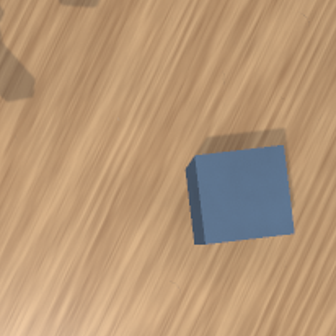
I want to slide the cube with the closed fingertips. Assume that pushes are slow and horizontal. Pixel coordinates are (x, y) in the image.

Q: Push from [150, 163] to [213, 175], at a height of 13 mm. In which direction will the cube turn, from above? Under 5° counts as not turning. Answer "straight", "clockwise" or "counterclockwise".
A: clockwise
